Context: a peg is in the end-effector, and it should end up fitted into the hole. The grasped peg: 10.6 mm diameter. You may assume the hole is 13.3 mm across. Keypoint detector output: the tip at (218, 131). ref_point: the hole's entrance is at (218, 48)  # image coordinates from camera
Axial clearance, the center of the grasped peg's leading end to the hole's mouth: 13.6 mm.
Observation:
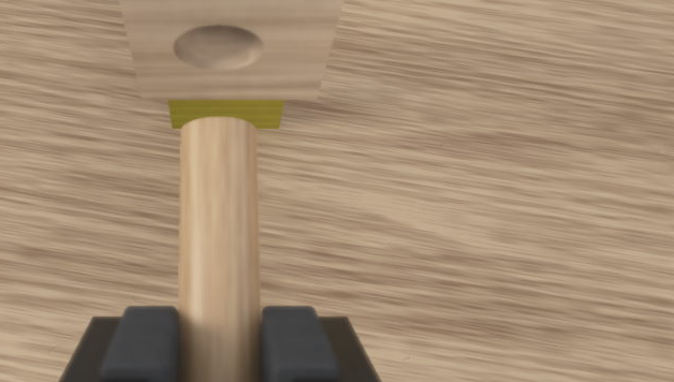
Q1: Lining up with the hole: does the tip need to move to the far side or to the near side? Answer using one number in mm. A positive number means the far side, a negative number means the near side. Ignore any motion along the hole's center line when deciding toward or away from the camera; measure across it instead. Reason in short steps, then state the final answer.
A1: Tip at (218, 131), hole at (218, 48)
Gap along the axis ≈ 13.6 mm
Pushed straight in, it lands at (218, 46)
Its miss has a component of 2.7 px to the near side
Scale that way ≈ 3.41 px/mm
Offset = 2.7 / 3.41 = 0.8 mm
=> 0.8
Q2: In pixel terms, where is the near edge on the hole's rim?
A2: (218, 24)
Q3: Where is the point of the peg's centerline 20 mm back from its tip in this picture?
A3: (219, 273)
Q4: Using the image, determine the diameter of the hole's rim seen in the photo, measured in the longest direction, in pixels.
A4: 91
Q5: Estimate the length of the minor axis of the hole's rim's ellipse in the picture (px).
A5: 45
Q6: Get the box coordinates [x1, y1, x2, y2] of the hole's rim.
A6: [173, 25, 263, 69]
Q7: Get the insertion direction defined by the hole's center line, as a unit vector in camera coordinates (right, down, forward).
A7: [0.00, -0.94, 0.34]
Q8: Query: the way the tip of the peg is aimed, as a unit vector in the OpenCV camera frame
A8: [0.00, -0.94, 0.33]
